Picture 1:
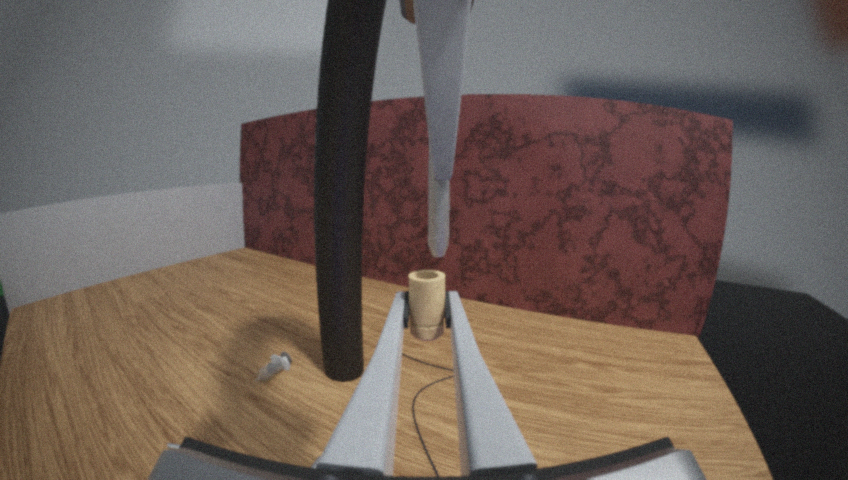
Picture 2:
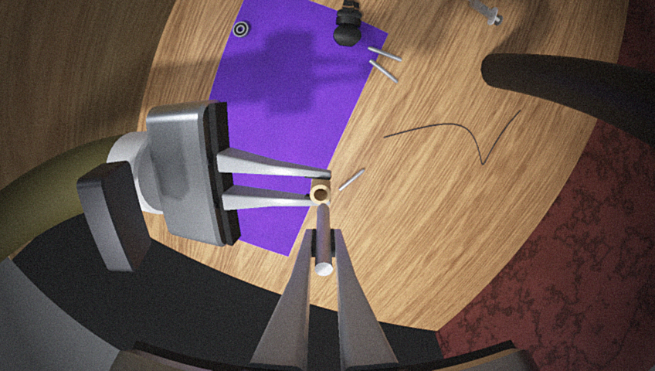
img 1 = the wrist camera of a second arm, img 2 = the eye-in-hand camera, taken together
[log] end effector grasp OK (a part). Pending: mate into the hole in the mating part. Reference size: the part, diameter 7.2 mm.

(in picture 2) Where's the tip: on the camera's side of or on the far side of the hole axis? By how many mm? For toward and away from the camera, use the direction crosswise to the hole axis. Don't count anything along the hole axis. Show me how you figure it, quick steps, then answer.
Picture 2: tip at (323, 206), hole at (320, 194)
Picture 1: tip at (438, 255), hole at (426, 275)
Let g be the gap along the axis, d the offset away from picture 2's camera, and s the offset to the right in picture 2
s ≈ 1.7 mm
In picture 2 it looks 6.5 mm out along the axis: 0.42 g + 0.91 d - 0.01 s = 6.5
In picture 1 it looks 7.1 mm out along the axis: 0.95 g + 0.32 s = 7.1
Solving: g = 6.9 mm, d = 4.0 mm
Final answer: 4.0 mm to the far side
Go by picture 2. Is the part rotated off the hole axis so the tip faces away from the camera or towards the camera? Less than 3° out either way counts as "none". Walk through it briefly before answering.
If it were straight, the part would be seen about 27° from end-on
It's seen about 27° from end-on
Its tail end leans 27 - 27 = 0°
Final answer: none
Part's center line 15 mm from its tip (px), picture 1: (438, 213)
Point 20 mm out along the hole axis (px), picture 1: (426, 219)
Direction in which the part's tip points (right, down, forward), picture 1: [-0.01, 0.98, 0.21]
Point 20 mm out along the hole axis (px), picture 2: (320, 210)
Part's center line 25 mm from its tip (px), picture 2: (323, 228)
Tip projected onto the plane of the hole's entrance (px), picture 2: (323, 200)
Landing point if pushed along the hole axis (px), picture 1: (438, 273)
